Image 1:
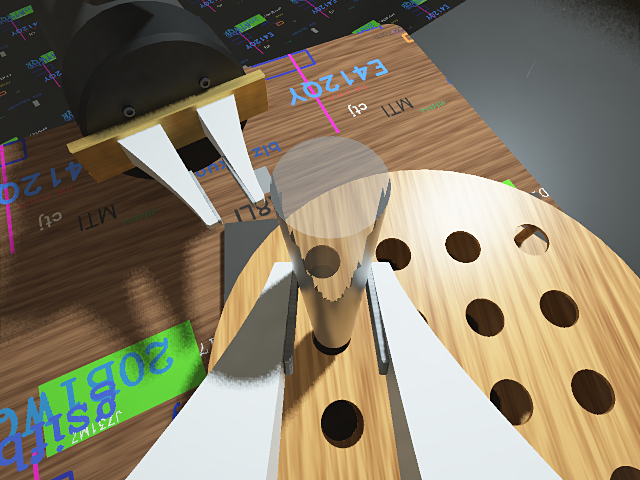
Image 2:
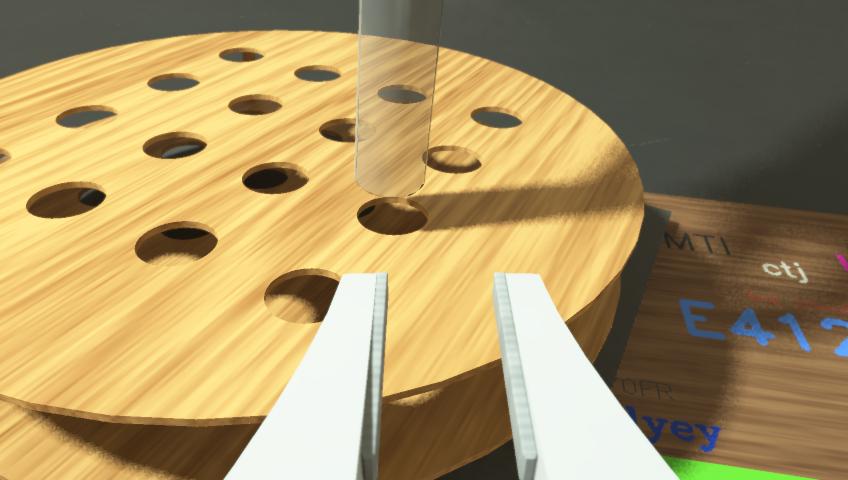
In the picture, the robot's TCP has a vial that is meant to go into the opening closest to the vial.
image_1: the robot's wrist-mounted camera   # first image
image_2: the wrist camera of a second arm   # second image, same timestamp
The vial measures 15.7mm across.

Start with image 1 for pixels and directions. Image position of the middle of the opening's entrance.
[331, 334]
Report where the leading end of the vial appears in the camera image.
[333, 328]
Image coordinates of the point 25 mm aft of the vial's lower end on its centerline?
[332, 314]
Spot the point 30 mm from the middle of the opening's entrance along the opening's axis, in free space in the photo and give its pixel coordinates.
[334, 320]
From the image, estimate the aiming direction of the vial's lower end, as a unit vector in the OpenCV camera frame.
[0.04, 0.42, 0.91]
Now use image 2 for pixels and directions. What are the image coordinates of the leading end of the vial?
[389, 181]
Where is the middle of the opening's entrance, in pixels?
[392, 215]
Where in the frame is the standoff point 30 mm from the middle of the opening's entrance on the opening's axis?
[397, 91]
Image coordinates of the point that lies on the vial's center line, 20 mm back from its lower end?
[395, 96]
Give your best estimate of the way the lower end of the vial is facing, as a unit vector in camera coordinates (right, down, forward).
[-0.09, 0.82, 0.57]
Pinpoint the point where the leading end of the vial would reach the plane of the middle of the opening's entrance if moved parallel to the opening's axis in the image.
[388, 216]
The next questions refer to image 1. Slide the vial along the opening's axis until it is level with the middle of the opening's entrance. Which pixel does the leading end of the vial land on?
[332, 332]
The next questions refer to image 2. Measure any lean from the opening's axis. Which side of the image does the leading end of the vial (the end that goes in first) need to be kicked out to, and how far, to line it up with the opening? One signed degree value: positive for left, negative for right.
-2°
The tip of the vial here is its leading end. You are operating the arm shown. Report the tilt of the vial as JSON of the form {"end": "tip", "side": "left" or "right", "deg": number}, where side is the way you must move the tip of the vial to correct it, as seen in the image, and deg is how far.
{"end": "tip", "side": "right", "deg": 2}
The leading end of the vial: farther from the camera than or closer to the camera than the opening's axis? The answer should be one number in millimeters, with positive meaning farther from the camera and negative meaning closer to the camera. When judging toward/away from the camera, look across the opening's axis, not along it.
-1
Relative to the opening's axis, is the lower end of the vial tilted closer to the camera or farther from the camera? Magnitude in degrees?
1° farther
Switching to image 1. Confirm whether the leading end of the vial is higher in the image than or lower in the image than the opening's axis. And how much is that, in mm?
1 mm higher
